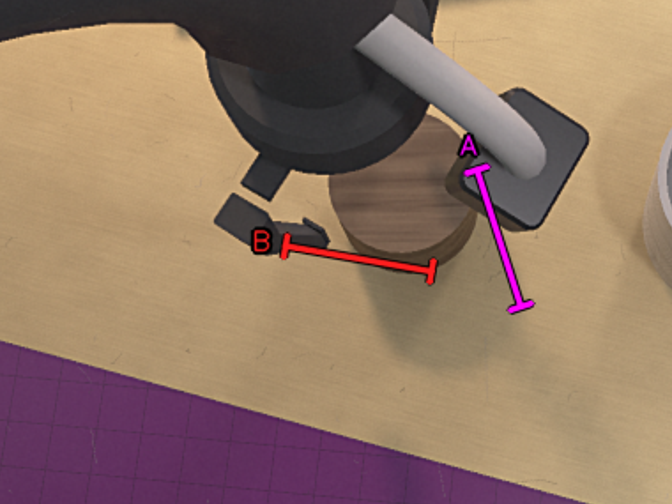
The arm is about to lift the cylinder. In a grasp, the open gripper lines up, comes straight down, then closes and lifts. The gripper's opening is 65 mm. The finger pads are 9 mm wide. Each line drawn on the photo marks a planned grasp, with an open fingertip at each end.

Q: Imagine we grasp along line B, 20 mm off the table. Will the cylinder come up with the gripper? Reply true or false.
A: false
